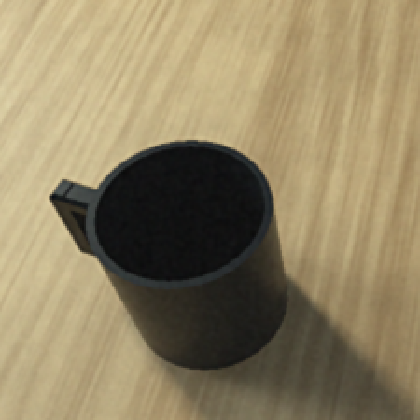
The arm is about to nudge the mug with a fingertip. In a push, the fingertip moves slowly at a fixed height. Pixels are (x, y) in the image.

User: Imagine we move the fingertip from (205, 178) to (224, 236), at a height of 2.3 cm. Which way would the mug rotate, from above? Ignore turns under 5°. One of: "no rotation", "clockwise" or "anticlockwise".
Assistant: clockwise
